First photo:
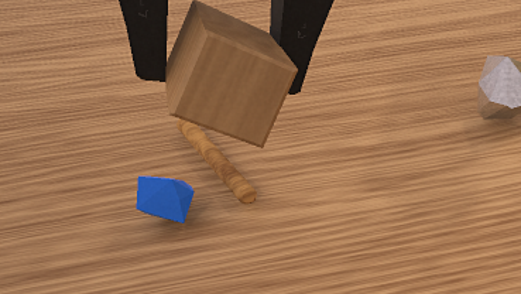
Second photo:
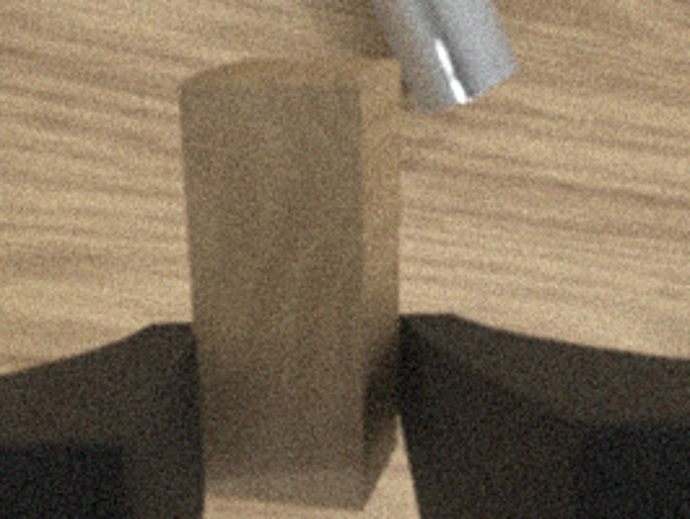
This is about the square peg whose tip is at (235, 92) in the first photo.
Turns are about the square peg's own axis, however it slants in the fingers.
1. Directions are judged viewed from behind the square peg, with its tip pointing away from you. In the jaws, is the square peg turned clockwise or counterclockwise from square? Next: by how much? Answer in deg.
18.3° counterclockwise
